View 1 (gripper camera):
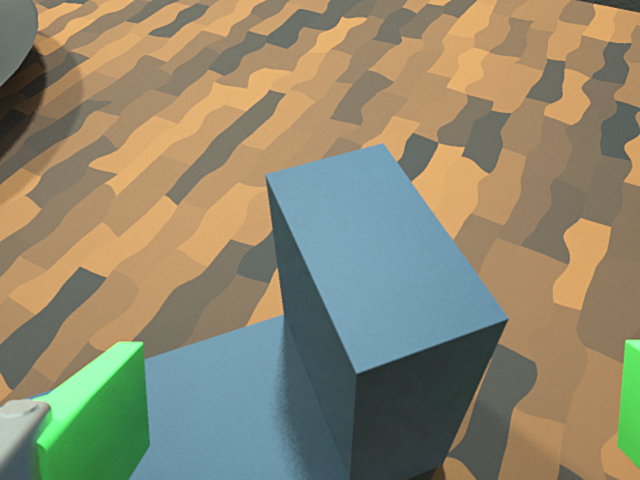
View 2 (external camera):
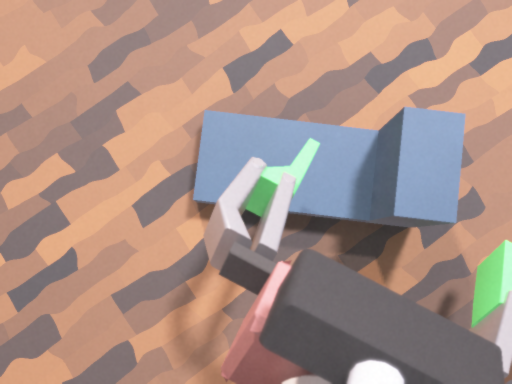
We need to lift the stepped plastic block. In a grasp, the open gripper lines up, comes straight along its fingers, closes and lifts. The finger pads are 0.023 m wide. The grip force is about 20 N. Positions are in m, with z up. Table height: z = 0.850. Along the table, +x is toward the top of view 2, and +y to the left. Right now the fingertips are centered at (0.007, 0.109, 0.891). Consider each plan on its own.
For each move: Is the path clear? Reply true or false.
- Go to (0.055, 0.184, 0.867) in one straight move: false
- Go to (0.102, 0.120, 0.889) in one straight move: false
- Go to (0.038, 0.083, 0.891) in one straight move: true
